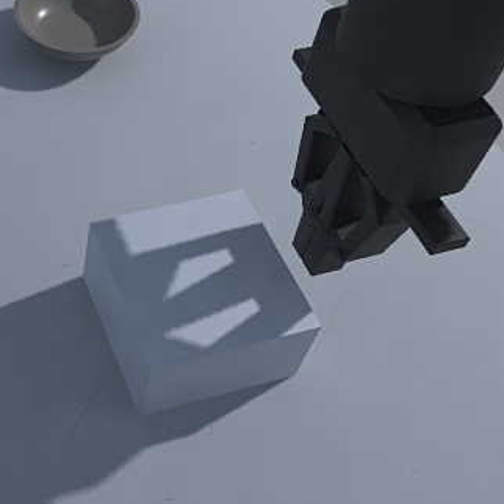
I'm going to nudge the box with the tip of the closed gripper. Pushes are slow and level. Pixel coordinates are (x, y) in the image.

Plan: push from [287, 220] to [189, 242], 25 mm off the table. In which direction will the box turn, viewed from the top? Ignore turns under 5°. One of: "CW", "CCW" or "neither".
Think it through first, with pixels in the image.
In the image, it goes mostly left.
The center of mass is at [192, 298]. Projected to the push's height, it's at [194, 294].
The push's line passes above the center of mass.
Pushing left, above the center of mass, turns it counterclockwise.
Answer: CCW
